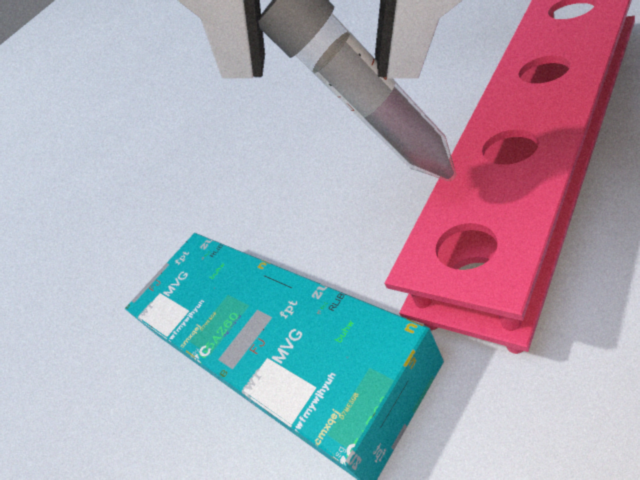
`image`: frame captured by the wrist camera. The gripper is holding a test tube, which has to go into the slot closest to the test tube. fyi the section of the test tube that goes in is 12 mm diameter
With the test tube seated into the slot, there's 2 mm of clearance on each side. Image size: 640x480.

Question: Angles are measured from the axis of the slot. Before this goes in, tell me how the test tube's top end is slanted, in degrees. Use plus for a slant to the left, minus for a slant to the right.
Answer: +24°
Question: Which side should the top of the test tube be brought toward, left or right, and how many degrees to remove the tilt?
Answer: Right, 24°
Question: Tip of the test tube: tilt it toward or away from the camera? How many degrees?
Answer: Away, 7°
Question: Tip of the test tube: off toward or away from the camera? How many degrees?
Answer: Toward, 7°
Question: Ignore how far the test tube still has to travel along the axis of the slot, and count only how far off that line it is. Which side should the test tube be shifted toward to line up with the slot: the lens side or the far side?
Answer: the lens side
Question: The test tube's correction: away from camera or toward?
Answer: Toward the camera.
